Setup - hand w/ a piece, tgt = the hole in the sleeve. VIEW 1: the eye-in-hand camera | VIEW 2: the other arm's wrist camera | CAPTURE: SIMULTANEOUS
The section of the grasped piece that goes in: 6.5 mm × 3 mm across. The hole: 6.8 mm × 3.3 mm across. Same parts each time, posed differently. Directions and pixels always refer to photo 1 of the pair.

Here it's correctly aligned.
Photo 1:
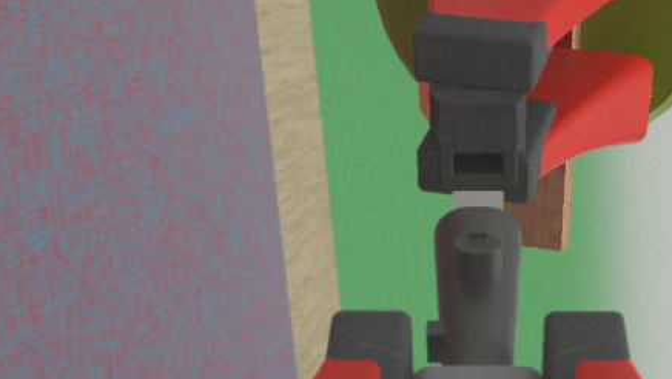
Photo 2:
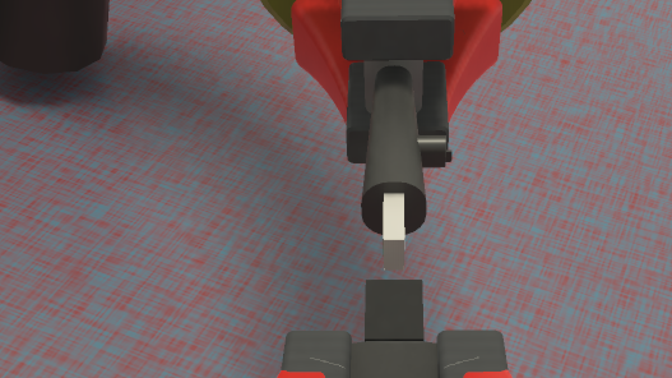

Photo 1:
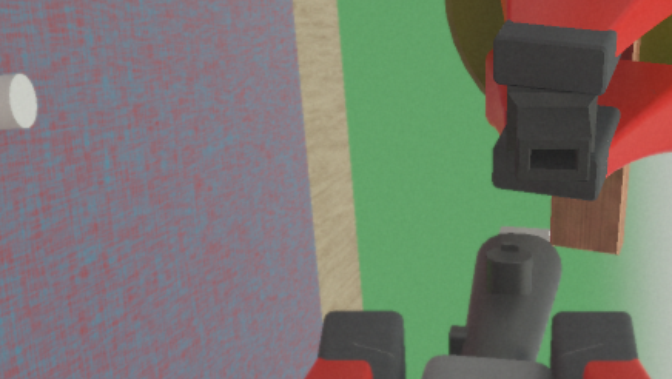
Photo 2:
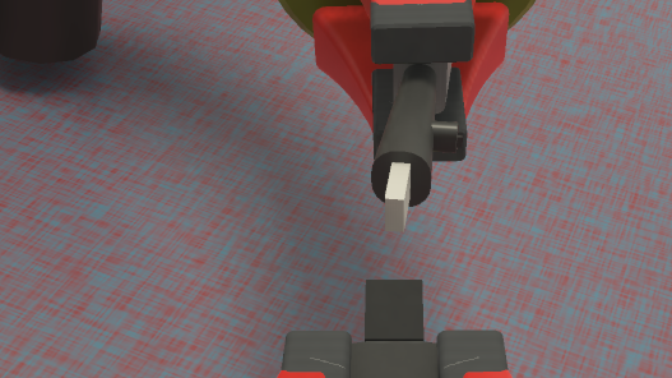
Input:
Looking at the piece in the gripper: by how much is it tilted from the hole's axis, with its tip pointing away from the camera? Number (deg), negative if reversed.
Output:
7.2

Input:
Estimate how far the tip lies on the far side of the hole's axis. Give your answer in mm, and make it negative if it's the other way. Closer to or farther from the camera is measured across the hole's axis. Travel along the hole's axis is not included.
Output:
-0.3
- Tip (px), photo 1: (525, 237)
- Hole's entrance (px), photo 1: (553, 160)

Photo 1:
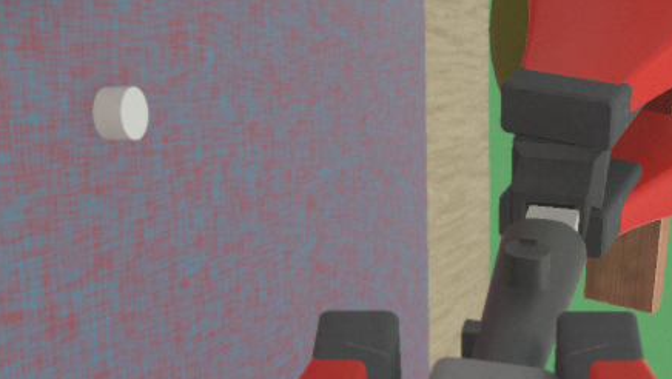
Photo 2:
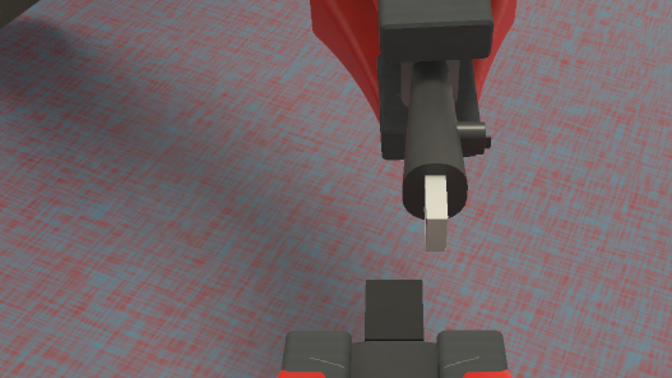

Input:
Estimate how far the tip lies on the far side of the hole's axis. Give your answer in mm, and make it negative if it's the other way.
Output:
-6.2
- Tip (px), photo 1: (554, 217)
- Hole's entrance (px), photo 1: (548, 214)
